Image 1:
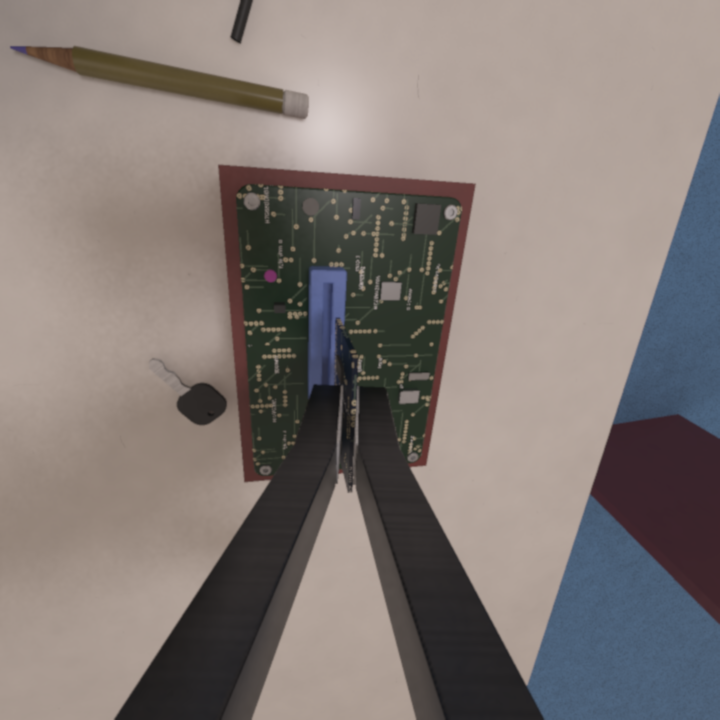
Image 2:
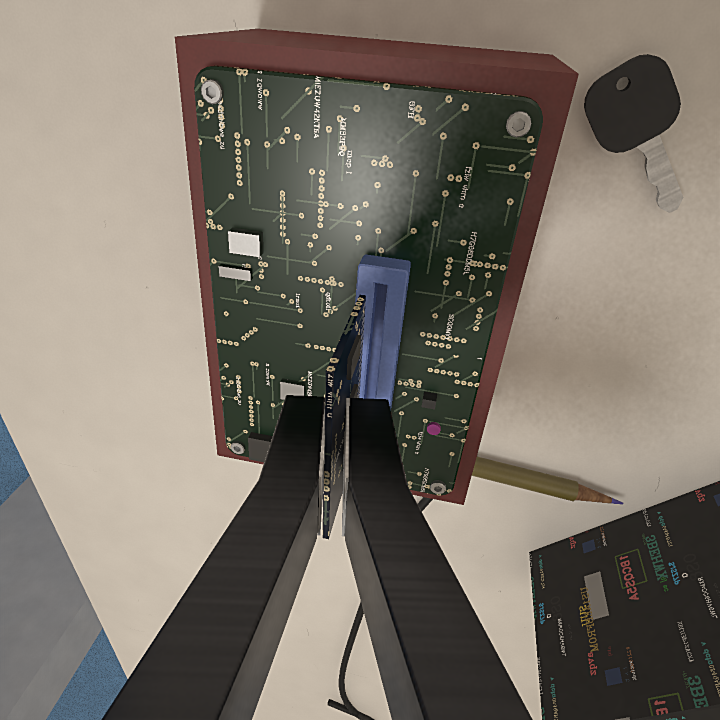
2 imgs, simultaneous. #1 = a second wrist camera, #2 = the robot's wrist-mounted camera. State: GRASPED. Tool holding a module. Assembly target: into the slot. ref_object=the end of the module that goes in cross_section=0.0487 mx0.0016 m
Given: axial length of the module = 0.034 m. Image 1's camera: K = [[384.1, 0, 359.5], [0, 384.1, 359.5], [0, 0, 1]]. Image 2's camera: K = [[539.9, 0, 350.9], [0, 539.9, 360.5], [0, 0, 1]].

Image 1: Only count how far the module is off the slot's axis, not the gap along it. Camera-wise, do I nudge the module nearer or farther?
nearer

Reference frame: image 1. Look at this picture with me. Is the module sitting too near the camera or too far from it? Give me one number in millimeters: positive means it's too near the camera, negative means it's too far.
-6.4 mm

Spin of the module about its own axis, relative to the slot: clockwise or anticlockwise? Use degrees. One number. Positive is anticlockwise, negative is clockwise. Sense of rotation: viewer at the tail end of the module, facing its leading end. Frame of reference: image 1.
1

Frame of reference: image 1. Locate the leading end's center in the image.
(336, 378)

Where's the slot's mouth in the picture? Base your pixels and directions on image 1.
(326, 344)

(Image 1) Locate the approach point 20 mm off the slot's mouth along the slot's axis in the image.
(333, 366)

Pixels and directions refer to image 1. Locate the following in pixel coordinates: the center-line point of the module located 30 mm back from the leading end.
(350, 424)

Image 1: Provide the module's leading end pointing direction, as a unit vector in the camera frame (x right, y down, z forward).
[-0.20, -0.43, 0.88]

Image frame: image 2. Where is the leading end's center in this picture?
(357, 377)

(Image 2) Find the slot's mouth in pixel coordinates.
(373, 361)

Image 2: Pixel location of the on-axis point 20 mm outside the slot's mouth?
(360, 401)

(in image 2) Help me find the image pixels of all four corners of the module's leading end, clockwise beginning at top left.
(359, 296), (366, 296), (356, 444), (351, 443)

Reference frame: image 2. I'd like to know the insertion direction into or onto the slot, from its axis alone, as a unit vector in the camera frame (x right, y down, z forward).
[0.21, -0.54, 0.82]

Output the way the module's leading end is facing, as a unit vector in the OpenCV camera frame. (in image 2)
[0.21, -0.54, 0.82]

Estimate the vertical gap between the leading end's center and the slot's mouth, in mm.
17.8 mm

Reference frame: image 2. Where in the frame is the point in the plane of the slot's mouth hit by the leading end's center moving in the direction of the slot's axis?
(369, 342)

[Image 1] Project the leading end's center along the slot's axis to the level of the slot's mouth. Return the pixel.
(330, 358)

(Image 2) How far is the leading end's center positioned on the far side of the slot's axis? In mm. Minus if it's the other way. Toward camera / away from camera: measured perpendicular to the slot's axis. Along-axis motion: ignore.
-5.9

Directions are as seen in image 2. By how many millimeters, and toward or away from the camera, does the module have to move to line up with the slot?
5.9 mm away from the camera.

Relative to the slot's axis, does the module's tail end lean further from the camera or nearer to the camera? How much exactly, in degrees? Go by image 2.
0°
